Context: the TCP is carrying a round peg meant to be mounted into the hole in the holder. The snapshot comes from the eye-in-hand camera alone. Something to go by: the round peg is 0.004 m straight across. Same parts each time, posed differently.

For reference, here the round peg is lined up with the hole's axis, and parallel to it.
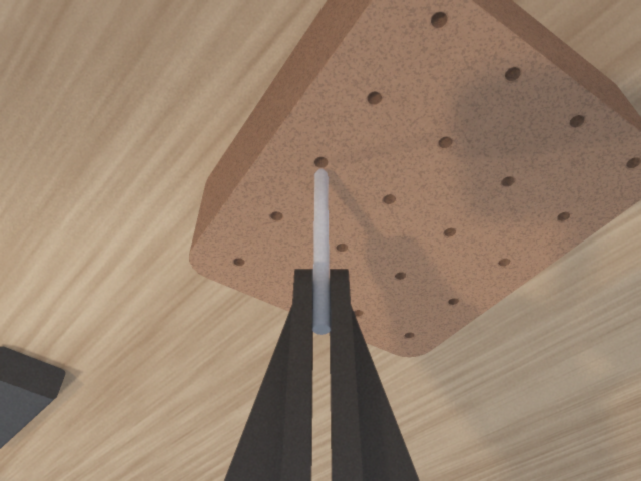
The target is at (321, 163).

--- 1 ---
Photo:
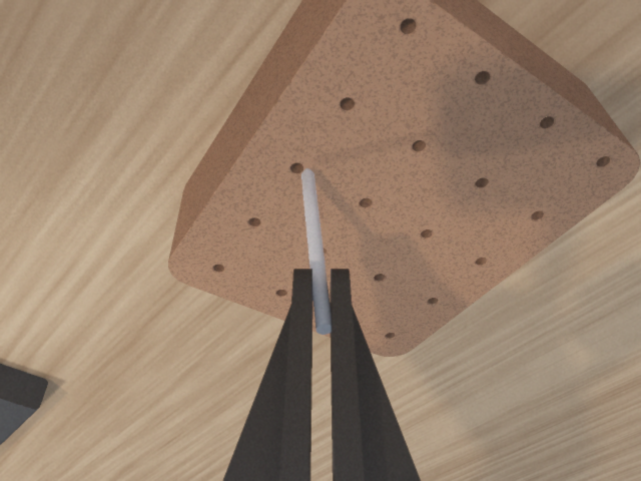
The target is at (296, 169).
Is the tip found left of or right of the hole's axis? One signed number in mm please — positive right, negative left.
+3

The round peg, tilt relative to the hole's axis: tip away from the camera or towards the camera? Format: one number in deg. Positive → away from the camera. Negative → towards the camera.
-0.2

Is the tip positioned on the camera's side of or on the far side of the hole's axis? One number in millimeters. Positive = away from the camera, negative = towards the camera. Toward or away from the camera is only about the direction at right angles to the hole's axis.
-2

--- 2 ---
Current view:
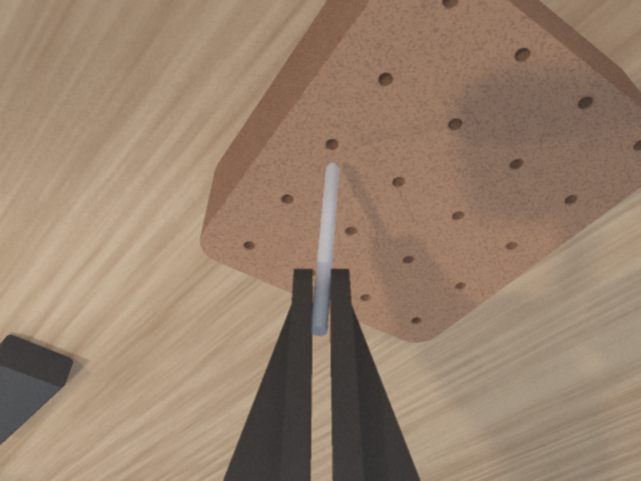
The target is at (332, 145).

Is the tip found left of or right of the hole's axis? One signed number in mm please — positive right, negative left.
0

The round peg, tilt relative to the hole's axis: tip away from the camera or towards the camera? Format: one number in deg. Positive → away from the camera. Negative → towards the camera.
-3.3

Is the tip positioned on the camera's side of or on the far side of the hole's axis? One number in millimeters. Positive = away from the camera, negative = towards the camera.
0

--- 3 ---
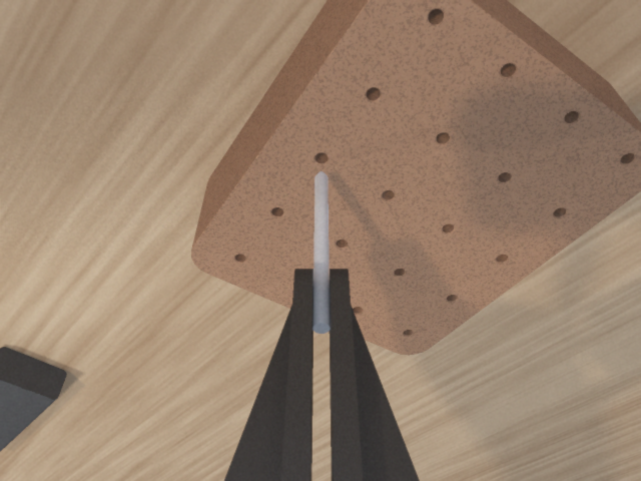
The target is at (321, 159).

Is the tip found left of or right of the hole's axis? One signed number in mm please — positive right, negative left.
0

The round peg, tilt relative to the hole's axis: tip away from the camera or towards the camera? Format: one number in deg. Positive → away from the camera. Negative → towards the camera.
+0.1

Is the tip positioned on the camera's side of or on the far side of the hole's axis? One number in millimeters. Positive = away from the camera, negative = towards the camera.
0

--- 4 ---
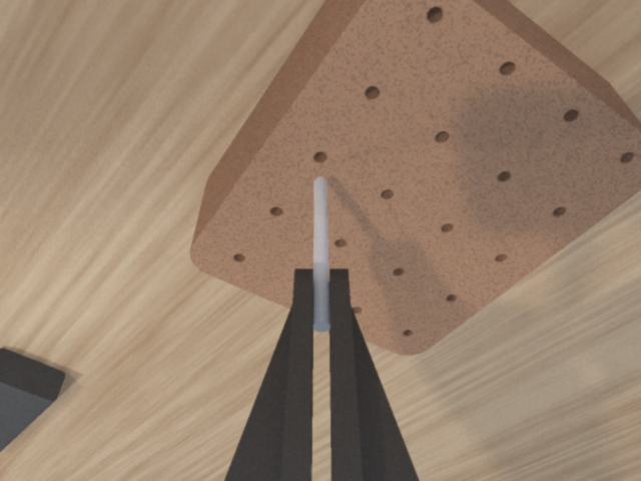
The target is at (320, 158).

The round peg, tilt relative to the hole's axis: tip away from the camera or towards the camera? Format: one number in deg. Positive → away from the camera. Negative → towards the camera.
+2.3

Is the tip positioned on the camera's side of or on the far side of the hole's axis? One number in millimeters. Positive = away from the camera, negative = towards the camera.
+2

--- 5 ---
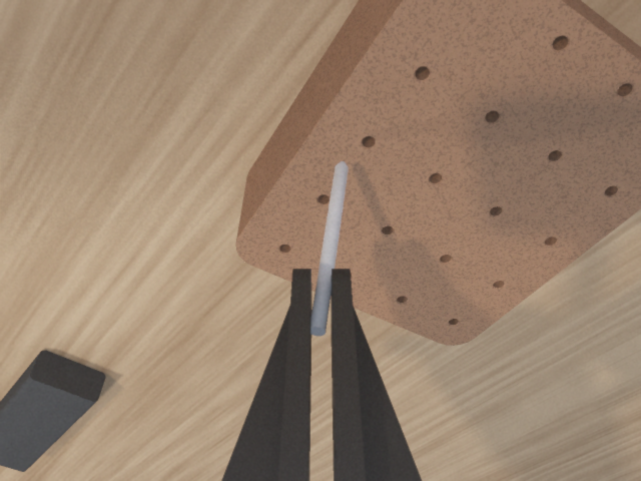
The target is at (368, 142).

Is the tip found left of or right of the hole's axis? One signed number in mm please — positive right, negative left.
-9

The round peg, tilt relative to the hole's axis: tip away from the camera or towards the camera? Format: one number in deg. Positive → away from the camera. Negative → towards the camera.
-5.4

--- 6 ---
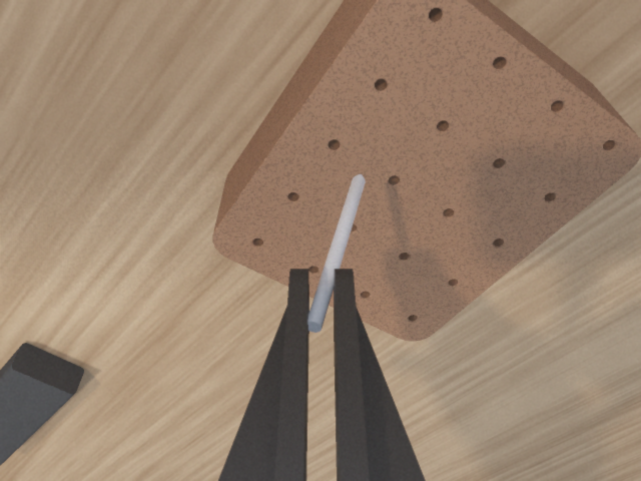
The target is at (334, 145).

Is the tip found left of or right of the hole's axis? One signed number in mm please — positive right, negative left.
+8

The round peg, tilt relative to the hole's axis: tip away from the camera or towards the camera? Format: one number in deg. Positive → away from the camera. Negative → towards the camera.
-1.9

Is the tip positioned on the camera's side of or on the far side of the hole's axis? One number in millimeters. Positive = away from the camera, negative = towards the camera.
-6

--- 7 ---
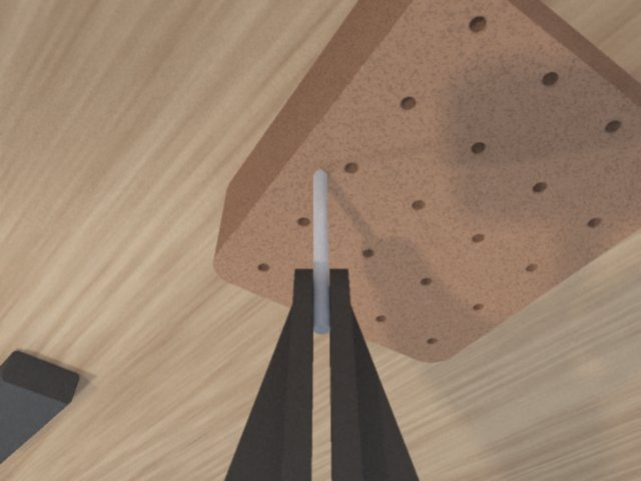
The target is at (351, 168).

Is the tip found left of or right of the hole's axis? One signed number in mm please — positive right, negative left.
-10

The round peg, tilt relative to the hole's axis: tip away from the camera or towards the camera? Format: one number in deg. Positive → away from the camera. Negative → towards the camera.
0.0
